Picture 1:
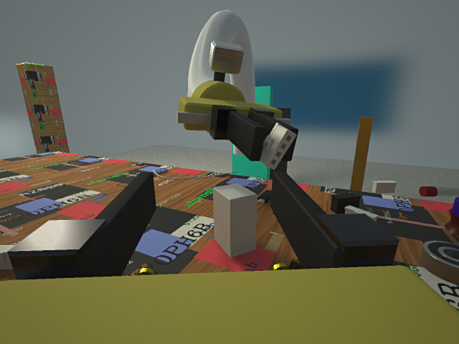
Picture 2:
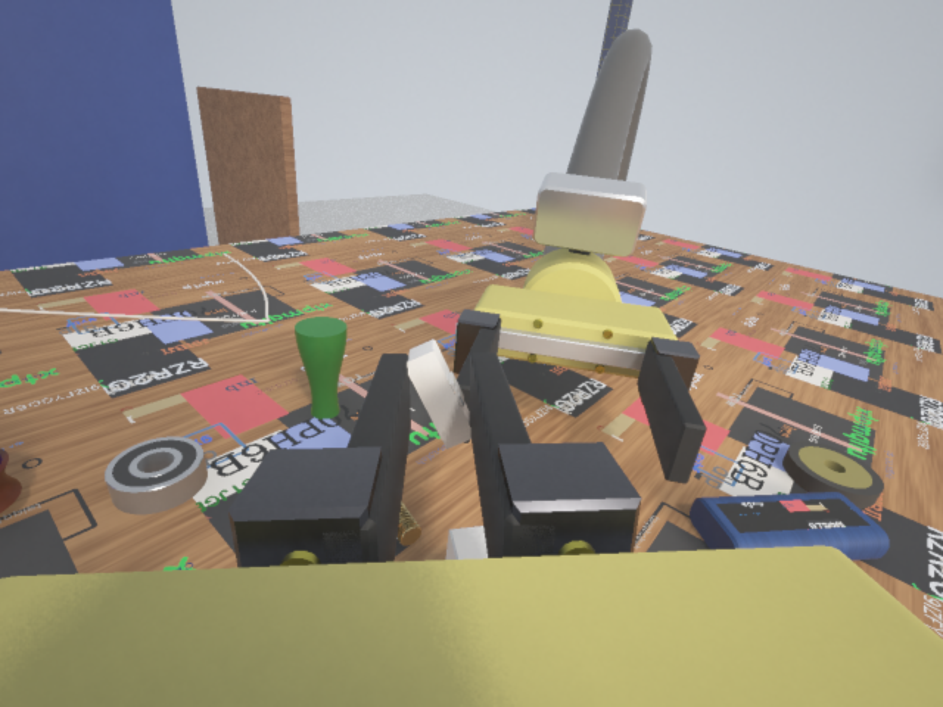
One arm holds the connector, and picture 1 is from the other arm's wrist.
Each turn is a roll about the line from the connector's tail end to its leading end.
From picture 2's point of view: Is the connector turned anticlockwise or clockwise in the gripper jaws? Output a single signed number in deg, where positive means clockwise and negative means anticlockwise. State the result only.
-24.1
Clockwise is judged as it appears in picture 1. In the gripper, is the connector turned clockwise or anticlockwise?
Clockwise
